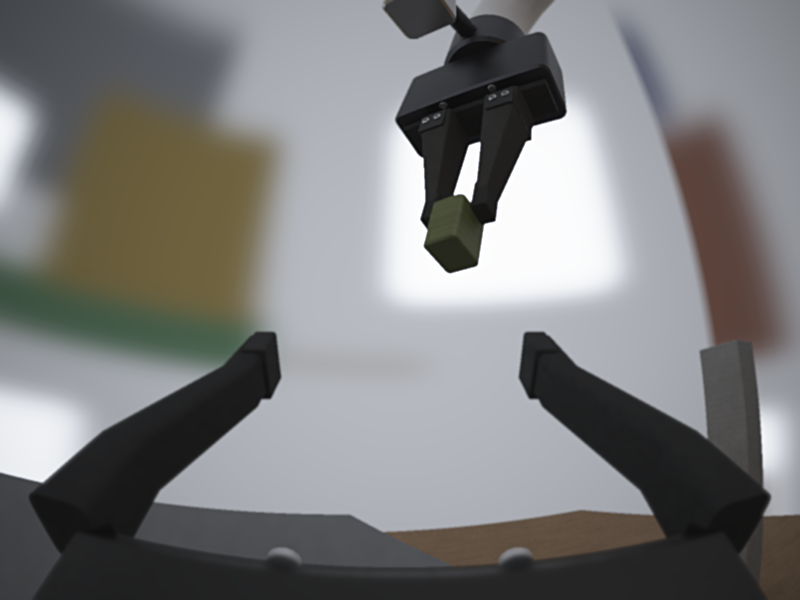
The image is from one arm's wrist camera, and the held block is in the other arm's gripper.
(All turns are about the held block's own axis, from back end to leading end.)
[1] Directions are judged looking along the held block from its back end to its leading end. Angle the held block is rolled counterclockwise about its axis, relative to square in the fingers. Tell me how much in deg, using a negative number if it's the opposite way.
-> -6
